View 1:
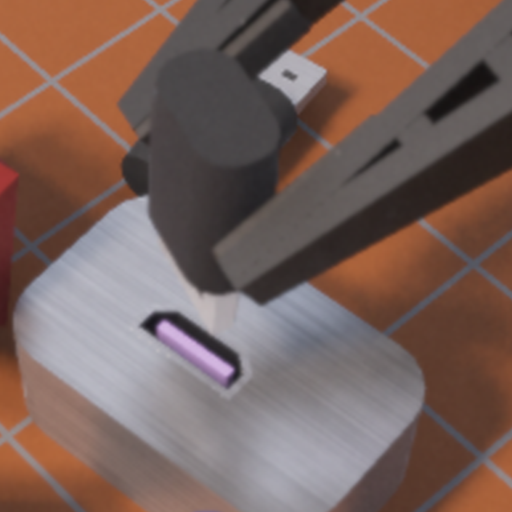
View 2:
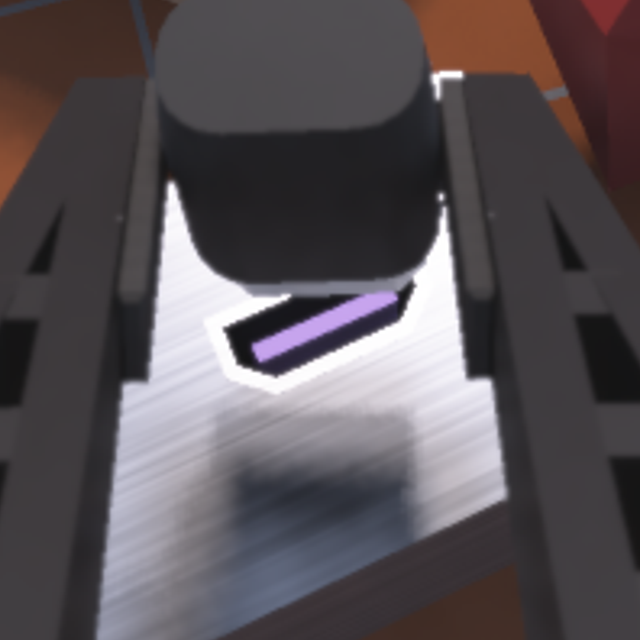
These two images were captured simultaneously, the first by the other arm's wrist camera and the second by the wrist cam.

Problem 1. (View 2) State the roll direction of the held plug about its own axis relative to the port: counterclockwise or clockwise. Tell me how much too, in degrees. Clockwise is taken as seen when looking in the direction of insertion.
clockwise, 23°
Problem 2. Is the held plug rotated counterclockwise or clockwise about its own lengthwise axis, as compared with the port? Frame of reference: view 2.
clockwise
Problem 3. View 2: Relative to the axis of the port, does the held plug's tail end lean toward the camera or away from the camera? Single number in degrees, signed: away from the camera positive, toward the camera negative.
-1
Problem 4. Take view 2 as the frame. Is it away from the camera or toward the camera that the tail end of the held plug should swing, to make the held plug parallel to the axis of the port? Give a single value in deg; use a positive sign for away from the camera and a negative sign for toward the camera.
+1
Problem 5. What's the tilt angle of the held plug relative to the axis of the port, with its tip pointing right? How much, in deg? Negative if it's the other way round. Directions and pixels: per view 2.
+3
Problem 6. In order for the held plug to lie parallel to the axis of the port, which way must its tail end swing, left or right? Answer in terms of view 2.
right
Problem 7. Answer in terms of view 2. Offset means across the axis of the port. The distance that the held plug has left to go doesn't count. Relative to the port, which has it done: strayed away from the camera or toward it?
toward
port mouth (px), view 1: x=195, y=345
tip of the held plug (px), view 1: x=201, y=283
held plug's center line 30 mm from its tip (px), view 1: x=216, y=113
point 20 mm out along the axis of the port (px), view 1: x=196, y=244
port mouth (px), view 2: x=325, y=318
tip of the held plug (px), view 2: x=324, y=263
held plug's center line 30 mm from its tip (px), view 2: x=289, y=63
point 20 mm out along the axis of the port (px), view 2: x=320, y=203
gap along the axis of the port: 12.1 mm
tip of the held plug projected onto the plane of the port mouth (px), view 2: x=327, y=329
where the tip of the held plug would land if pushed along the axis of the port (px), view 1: x=200, y=341
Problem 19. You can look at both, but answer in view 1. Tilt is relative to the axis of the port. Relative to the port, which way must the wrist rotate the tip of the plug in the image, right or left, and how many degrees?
Right, 2 degrees
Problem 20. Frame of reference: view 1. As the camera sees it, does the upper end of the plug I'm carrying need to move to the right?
No
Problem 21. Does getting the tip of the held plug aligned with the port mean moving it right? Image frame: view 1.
no
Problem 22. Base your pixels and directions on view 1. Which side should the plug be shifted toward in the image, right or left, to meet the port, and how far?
Left, 0.7 mm
